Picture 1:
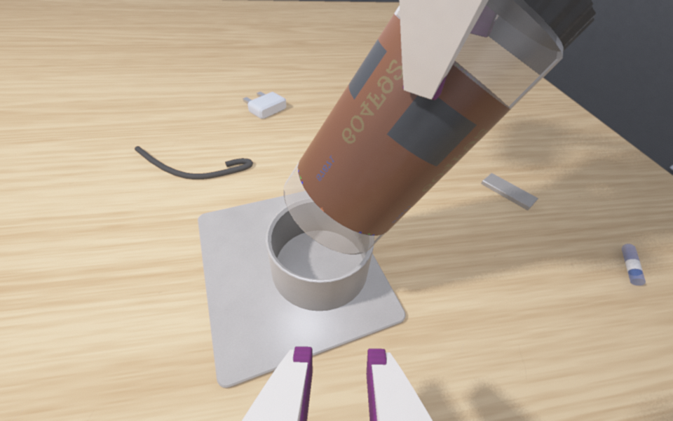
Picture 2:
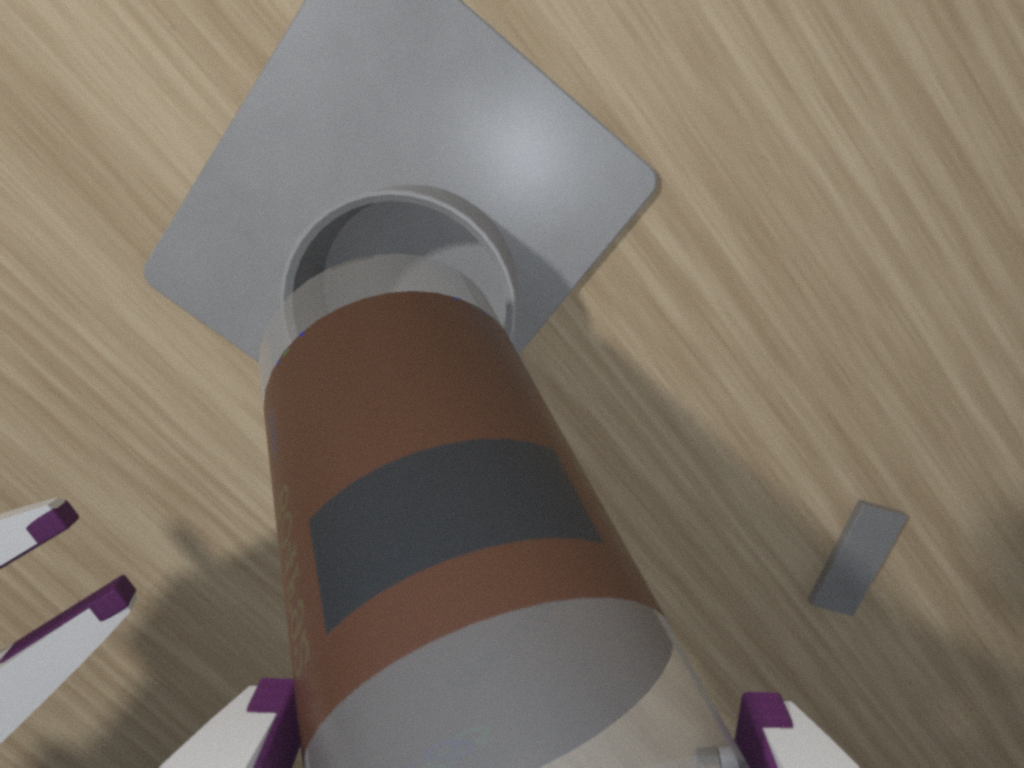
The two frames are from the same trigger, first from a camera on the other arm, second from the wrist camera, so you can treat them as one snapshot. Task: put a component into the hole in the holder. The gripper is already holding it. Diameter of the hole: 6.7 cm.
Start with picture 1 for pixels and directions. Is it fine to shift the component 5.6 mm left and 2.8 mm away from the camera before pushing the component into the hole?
No. Swing the component's back end 30° left and 8° towards the camera, pivoting on its leading end. Then make that move, and guide it straight in.
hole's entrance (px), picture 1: (320, 234)
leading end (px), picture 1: (330, 212)
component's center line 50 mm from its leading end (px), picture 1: (379, 151)
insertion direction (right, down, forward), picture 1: [-0.05, 0.68, 0.73]
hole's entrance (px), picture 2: (397, 313)
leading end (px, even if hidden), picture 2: (383, 355)
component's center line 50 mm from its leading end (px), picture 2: (427, 487)
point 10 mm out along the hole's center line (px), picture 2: (391, 320)
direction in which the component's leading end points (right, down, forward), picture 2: [-0.33, -0.63, 0.70]
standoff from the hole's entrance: 25.3 mm
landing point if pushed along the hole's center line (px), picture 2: (400, 333)
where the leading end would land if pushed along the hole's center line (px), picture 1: (328, 237)

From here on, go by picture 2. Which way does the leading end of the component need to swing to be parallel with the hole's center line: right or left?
right

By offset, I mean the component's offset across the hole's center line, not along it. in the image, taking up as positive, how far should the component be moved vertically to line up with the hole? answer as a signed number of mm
+6.3 mm
